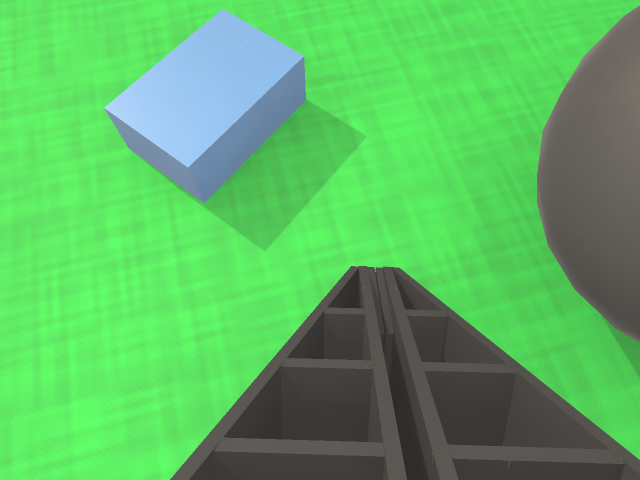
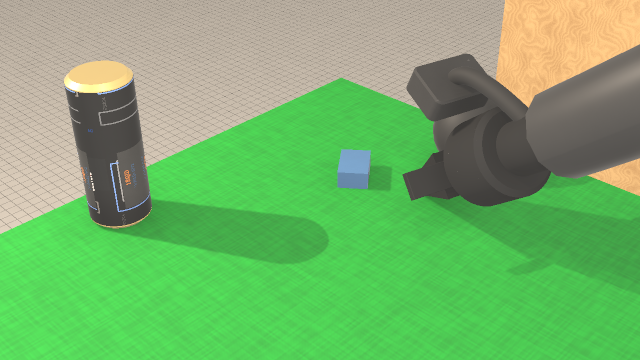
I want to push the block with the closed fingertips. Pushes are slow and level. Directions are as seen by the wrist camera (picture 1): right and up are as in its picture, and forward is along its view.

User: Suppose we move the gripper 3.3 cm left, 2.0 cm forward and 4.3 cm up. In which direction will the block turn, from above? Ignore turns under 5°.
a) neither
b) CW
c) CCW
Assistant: a
